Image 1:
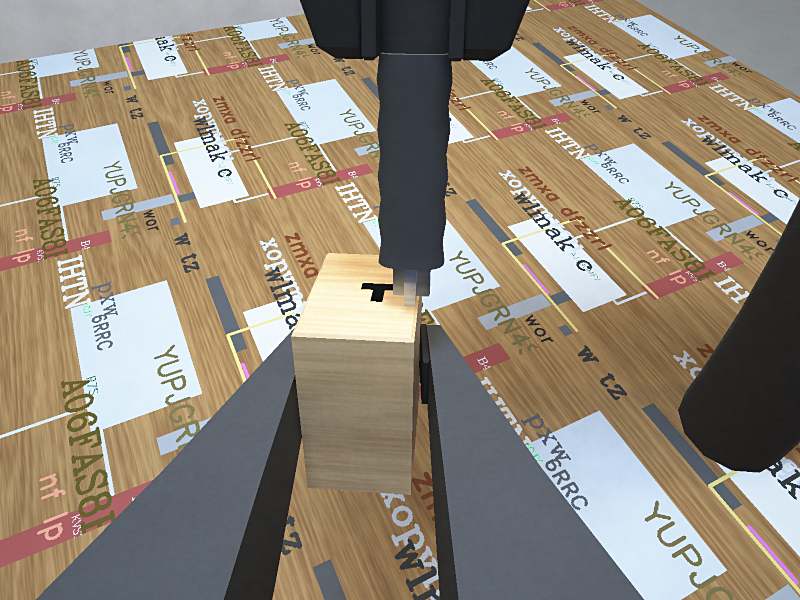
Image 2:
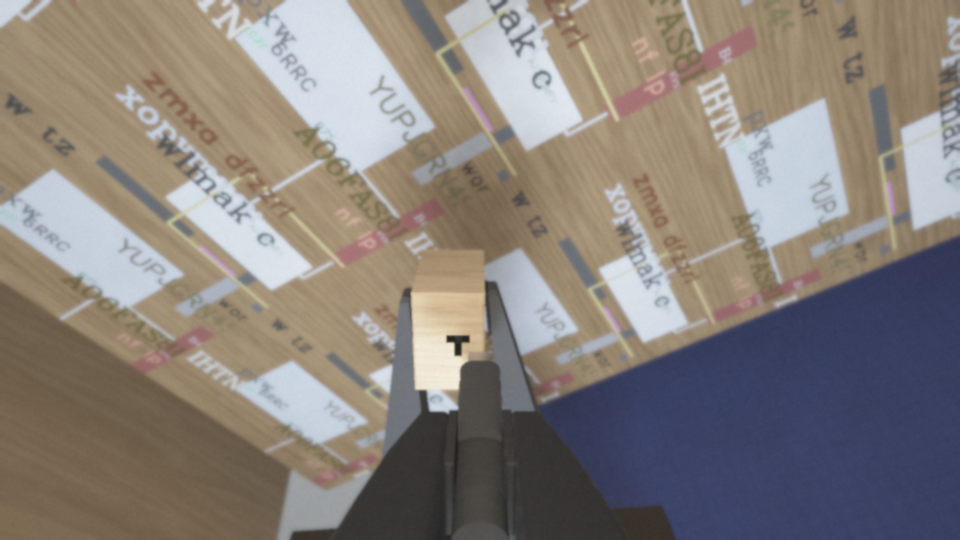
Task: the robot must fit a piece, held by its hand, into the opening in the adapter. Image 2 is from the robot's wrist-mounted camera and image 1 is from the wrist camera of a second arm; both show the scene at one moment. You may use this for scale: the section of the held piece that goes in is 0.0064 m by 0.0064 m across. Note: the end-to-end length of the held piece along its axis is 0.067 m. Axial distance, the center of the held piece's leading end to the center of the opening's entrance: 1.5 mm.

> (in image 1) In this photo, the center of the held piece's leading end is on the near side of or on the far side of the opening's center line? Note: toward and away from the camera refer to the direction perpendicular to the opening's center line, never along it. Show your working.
Image 1: tip at (410, 298), opening at (378, 292)
Image 2: tip at (479, 361), opening at (457, 345)
Let g be the gap along the axis, d the offset away from image 1's camera, and s the offset to the right in image 1
s ≈ 5.7 mm
In image 1 it looks -1.1 mm out along the axis: 0.87 g + 0.49 d - 0.02 s = -1.1
In image 2 it looks 4.0 mm out along the axis: 0.48 g - 0.87 d - 0.14 s = 4.0
Solving: g = 1.5 mm, d = -4.7 mm
Final answer: Near side
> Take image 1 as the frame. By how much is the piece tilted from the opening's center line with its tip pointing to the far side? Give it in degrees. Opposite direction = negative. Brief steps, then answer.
If it were straight, the piece would be seen about 60° from end-on
It's seen about 63° from end-on
Its back end leans 63 - 60 = 3° to the far side, so its tip points to the near side
Final answer: -3
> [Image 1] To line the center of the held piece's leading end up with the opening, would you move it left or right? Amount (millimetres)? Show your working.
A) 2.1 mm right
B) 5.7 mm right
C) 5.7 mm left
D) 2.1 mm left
Tip at (410, 298), opening at (378, 292)
Gap along the axis ≈ 1.5 mm
Pushed straight in, it lands at (410, 305)
Its miss has a component of 32.4 px right
Scale that way ≈ 5.66 px/mm
Offset = 32.4 / 5.66 = 5.7 mm
Final answer: C
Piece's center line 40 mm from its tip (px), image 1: (415, 44)
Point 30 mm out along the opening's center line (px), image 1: (375, 122)
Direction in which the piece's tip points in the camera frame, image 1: [-0.01, 0.89, 0.46]
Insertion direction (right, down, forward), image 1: [0.00, 0.86, 0.51]
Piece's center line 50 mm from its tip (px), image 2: (479, 478)
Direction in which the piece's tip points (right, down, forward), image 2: [0.00, -0.31, 0.95]
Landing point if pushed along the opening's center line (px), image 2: (479, 359)
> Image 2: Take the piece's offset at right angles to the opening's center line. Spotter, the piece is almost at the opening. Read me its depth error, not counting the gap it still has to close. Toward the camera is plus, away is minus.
-4.0 mm
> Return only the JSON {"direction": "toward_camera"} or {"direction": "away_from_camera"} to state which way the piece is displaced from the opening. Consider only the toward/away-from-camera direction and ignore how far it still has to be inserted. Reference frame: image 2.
{"direction": "away_from_camera"}
